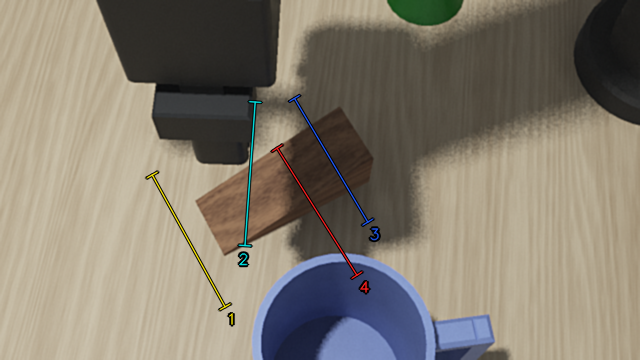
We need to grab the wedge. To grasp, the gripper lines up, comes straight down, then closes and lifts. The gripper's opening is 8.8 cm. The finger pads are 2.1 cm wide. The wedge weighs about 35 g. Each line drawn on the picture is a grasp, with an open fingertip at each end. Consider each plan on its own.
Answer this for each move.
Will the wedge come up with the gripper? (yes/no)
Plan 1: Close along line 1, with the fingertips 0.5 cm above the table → no
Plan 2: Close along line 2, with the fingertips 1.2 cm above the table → no
